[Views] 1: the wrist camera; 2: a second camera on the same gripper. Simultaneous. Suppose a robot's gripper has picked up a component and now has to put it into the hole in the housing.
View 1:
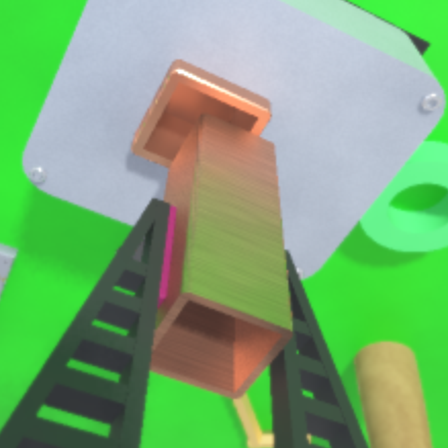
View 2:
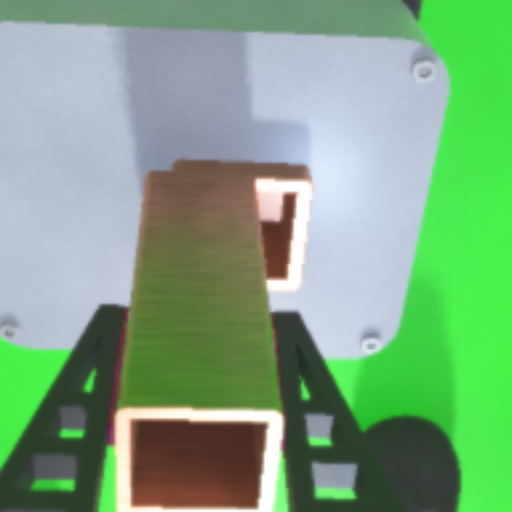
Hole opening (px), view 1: (200,133)
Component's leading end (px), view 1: (220,158)
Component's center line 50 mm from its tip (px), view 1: (213,331)
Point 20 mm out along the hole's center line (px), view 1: (195,186)
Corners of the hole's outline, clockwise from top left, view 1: (179,81), (259,117), (219,180), (142,149)
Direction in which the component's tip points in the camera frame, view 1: [0.01, -0.47, 0.88]
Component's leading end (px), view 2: (198,217)
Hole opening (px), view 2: (238,235)
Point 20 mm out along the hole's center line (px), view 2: (241,308)
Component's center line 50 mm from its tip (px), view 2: (197,443)
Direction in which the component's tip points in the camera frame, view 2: [-0.01, -0.48, 0.88]
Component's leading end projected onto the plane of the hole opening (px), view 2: (198,216)
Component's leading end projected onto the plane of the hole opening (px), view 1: (221,158)
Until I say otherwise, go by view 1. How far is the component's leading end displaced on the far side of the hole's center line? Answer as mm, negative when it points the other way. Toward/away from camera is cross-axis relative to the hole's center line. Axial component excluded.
+7
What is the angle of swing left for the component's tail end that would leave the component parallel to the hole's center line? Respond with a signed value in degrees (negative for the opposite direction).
-1
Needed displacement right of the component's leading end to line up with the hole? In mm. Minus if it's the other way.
-5
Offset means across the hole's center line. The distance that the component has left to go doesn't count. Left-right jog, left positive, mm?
5 mm
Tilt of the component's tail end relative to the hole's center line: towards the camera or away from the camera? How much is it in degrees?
0 deg
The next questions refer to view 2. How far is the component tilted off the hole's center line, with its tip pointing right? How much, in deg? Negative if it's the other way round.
-1
